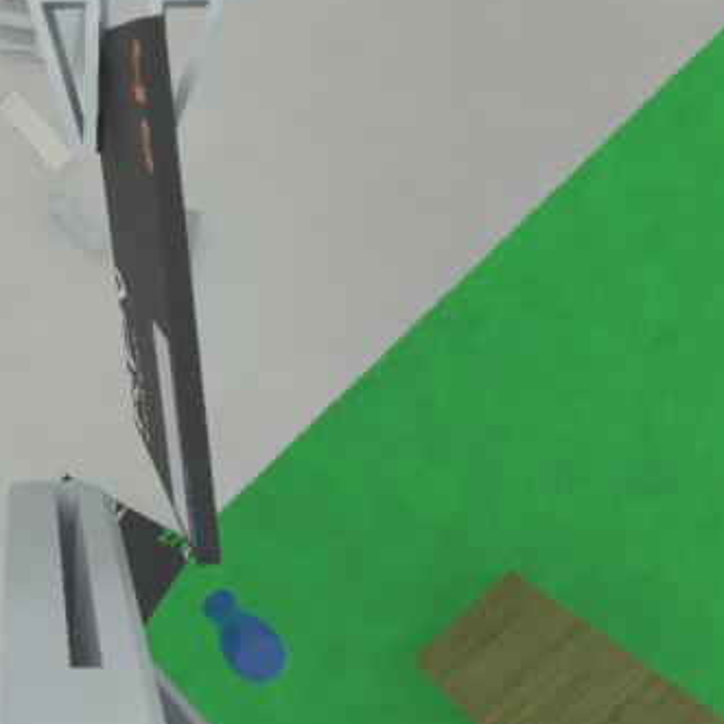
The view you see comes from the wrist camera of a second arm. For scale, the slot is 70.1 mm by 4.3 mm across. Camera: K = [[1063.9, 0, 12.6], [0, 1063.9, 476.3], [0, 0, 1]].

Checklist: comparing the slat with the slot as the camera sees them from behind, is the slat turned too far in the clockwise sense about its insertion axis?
No
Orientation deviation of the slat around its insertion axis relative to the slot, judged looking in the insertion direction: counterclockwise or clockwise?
counterclockwise
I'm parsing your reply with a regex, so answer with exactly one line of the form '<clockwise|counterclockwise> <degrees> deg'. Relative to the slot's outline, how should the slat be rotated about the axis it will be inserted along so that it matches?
clockwise 2 deg
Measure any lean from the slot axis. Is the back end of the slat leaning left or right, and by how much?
Left, 9°
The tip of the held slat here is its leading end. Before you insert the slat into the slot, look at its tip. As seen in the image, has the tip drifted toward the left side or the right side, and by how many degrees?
The right side, 9 degrees
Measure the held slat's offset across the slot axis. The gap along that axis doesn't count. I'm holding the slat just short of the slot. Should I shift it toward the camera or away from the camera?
I should shift it toward the camera.
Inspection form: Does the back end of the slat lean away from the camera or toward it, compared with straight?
The back end leans 3° toward the camera.
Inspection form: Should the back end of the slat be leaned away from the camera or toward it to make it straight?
The back end should be leaned 3° away from the camera.
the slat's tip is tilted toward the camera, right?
no
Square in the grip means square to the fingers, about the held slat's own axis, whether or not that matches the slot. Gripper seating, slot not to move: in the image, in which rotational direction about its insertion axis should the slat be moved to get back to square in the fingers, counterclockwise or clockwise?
Clockwise
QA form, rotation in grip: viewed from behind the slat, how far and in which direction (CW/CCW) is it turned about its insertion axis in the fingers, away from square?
12° CCW
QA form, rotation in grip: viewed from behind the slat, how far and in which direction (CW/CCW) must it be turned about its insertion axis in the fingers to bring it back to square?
12° CW
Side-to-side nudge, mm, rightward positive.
-16 mm
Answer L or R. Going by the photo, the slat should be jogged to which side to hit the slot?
L
